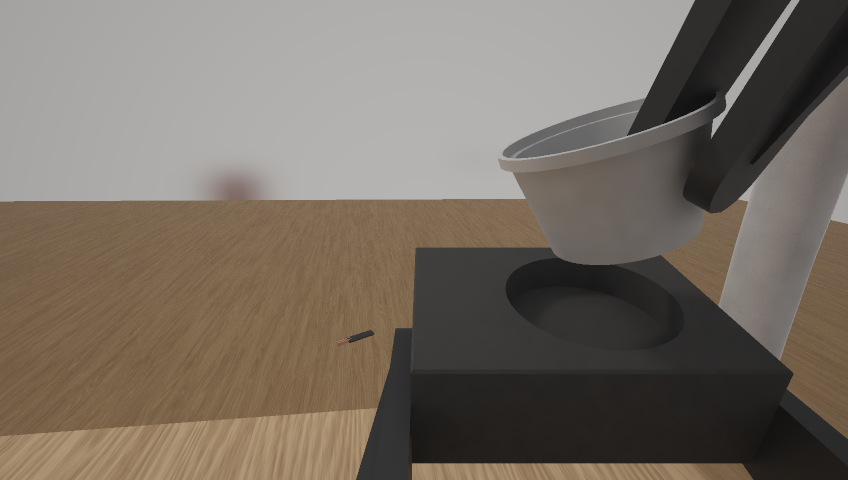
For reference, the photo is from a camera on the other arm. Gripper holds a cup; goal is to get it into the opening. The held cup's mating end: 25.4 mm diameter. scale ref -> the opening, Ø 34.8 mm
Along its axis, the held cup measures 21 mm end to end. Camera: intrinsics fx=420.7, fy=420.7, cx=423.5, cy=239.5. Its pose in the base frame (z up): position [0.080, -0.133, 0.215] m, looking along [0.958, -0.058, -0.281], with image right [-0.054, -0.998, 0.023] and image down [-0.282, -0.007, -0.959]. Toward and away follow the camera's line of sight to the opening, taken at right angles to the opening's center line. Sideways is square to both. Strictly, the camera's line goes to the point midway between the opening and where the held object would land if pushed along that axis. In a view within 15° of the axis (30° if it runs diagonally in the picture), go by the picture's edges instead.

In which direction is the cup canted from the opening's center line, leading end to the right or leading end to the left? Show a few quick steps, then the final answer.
Leading end at (620, 232)
20 mm back along its center line: (598, 127)
If it were straight, that would be at (644, 122)
The difference has a component of 44.2 px to the left
At about 6.43 px/mm, that's 44.2 / 6.43 = 6.9 mm
Its tail end leans asin(6.9 / 20) = 20° that way, so its leading end points to the right
Answer: right
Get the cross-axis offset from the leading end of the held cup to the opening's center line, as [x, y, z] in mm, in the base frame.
[3.5, 1.8, 0.5]
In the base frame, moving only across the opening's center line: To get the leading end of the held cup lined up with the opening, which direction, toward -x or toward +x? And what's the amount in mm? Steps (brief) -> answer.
Move to the right ≈ -3.3 mm, along [-0.48, -0.88, -0.04]
Move away from the viewer ≈ 2.2 mm, along [0.86, -0.48, 0.14]
x: -3.3 × -0.48 + 2.2 × 0.86 = 3.5 mm
Answer: 3.5 mm +x
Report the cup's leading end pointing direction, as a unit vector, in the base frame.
[0.01, -0.35, -0.94]
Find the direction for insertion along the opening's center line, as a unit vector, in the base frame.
[0.15, -0.03, -0.99]
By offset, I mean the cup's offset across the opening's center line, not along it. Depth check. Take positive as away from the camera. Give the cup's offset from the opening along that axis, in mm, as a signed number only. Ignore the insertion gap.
-2.2
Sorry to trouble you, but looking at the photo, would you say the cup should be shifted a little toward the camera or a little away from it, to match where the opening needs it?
away
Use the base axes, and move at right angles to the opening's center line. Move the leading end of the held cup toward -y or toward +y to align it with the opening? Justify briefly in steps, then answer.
Move to the right ≈ -3.3 mm, along [-0.48, -0.88, -0.04]
Move away from the viewer ≈ 2.2 mm, along [0.86, -0.48, 0.14]
y: -3.3 × -0.88 + 2.2 × -0.48 = 1.8 mm
Answer: +y
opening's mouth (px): (589, 295)
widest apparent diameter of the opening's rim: 182 px
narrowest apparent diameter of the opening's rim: 85 px
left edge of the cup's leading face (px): (552, 241)
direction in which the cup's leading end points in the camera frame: [0.33, 0.90, 0.29]
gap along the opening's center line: 16.0 mm
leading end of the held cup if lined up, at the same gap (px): (603, 225)
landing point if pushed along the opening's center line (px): (605, 304)
